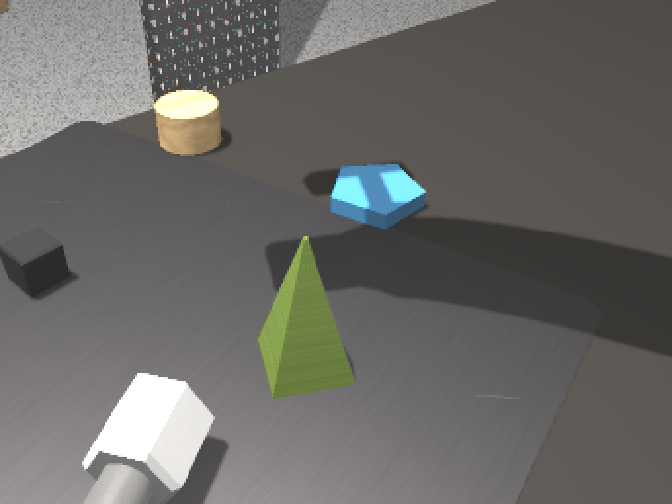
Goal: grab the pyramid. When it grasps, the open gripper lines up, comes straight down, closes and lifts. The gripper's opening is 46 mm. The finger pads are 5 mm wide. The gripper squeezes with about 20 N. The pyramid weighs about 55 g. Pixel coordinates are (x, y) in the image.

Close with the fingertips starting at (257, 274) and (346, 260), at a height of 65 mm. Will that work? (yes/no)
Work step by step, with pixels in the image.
Way in: clear.
The fingers overlap it by 20 mm from their tips.
Width at the pads: 11 mm
Once gripped, the pads press on it about 15° from head-on.
Weight: about 55 g
Center of mass: (305, 332), 3 mm horizontally from the middle of where it's gripped
The pads can hold that.
Answer: yes
